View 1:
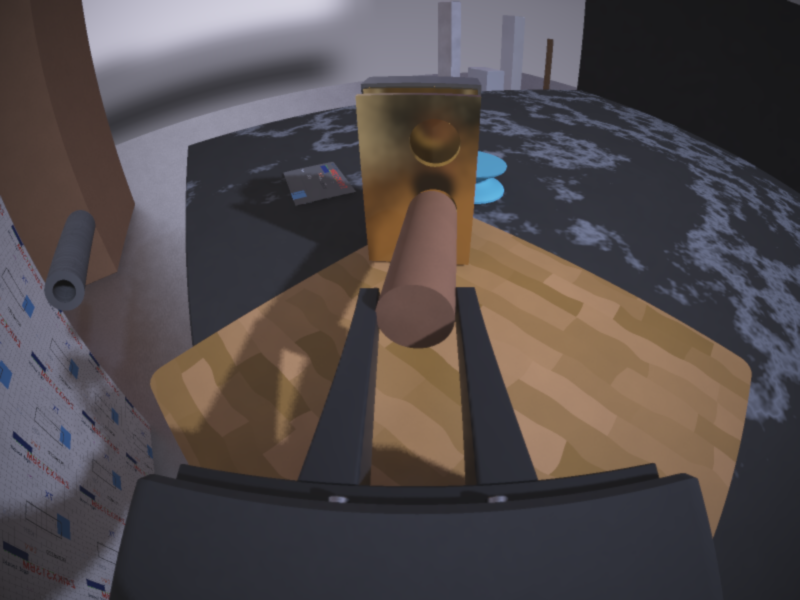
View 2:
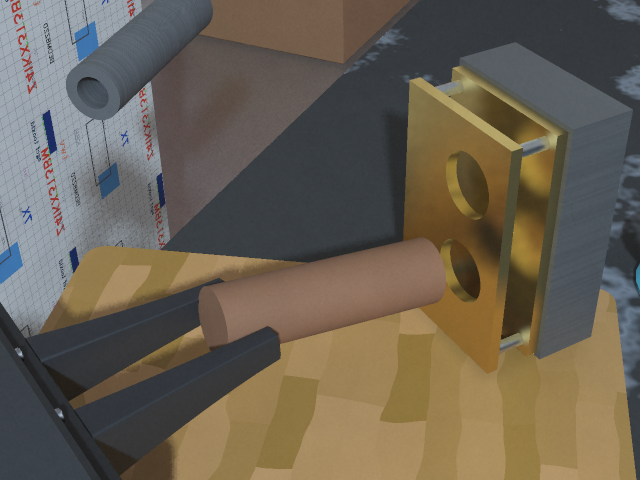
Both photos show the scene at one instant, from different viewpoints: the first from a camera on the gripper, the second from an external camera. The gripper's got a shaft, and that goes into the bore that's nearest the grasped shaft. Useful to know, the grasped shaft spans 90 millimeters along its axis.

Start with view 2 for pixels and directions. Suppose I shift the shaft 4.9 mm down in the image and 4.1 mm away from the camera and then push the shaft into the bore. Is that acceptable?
Not yet. Tilt the shaft's tail end 6° down in the image and 4° away from the camera, pivoting on its tip. Then make that move, and push it straight in.
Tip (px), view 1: [432, 214]
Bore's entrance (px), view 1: [433, 210]
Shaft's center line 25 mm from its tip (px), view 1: [428, 234]
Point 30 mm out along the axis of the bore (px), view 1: [431, 238]
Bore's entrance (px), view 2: [459, 271]
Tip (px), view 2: [426, 270]
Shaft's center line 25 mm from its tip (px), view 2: [371, 283]
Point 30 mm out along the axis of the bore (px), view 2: [396, 295]
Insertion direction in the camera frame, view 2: [0.87, -0.30, 0.40]
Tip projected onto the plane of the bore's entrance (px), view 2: [460, 257]
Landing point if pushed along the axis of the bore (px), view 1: [433, 200]
